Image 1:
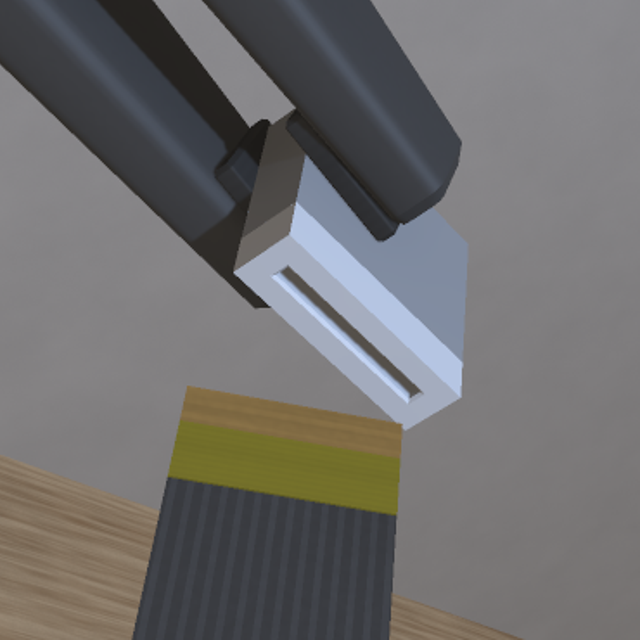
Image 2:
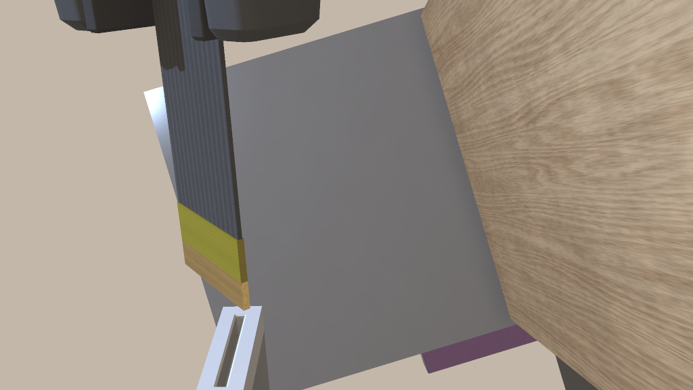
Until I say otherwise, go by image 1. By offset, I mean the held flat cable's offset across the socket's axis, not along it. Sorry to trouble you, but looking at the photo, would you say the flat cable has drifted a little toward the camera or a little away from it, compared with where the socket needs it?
toward
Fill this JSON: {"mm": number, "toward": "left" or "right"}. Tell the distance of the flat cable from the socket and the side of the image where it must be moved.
{"mm": 3.7, "toward": "right"}
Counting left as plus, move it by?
-3.7 mm
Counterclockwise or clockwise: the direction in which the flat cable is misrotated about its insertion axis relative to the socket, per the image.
counterclockwise
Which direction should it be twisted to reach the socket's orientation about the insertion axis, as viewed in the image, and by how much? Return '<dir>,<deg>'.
clockwise,38
